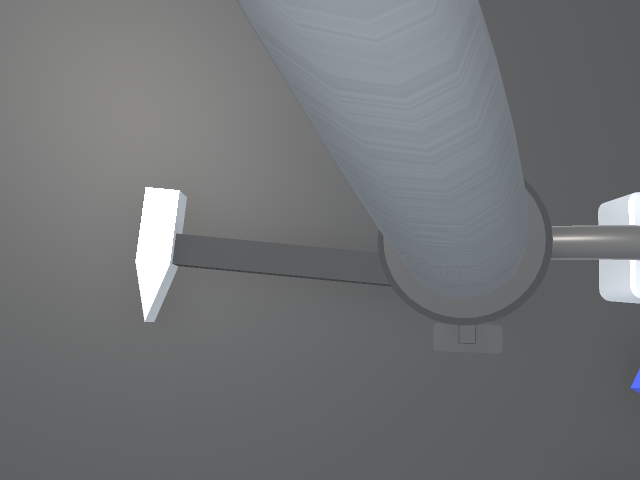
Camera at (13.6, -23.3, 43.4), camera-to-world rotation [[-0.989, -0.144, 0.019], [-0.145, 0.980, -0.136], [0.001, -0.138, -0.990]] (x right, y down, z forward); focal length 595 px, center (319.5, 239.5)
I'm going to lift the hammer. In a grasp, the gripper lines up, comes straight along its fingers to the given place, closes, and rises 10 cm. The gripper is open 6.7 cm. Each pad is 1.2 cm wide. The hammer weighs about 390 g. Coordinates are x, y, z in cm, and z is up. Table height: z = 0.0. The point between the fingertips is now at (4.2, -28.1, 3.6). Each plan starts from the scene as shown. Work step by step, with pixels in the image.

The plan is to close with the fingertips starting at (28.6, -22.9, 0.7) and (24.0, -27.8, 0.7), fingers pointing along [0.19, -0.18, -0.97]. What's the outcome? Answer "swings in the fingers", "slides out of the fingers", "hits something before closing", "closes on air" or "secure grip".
Open fingertips: (111, 298) and (185, 239)
Their height above the table: 0.7 cm
Way in: a finger hits the hammer at (190, 246).
Answer: hits something before closing

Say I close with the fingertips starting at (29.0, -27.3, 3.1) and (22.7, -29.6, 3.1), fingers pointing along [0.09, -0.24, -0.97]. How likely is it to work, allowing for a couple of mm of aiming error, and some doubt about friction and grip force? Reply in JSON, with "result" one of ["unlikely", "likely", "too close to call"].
Open fingertips: (106, 230) and (202, 212)
Their height above the table: 3.1 cm
Way in: clear.
Between the pads: nothing. They close 0.5 cm short of it.
Answer: {"result": "unlikely"}
